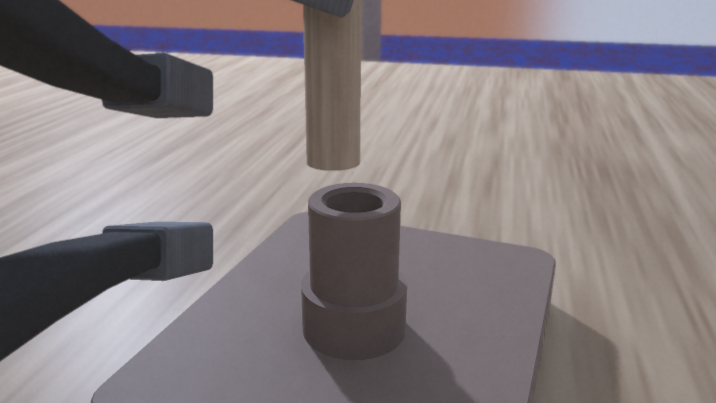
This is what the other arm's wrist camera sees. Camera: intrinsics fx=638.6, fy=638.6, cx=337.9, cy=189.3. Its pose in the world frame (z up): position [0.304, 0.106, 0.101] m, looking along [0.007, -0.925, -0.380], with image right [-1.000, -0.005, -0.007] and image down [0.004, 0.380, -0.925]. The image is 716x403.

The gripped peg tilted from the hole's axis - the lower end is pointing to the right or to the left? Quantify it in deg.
0 deg
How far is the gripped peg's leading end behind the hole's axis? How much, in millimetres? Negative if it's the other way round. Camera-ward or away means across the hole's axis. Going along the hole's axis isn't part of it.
0.7
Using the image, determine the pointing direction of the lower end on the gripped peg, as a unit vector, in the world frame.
[0.00, 0.05, -1.00]
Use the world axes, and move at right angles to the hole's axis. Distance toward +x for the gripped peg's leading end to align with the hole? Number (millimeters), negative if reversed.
-4.4
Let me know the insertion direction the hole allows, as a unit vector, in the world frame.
[0.00, 0.00, -1.00]
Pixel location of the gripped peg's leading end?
(333, 162)
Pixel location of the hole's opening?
(354, 199)
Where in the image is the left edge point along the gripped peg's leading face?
(306, 162)
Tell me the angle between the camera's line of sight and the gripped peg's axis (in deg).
73
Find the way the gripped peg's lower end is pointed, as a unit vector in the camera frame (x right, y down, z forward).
[0.00, 0.94, 0.34]
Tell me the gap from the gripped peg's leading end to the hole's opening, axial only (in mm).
8.0
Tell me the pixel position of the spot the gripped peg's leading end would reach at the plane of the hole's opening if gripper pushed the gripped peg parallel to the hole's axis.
(333, 197)
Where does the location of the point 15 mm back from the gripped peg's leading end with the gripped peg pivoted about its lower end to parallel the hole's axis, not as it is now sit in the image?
(332, 91)
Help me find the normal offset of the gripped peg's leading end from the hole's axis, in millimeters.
4.5
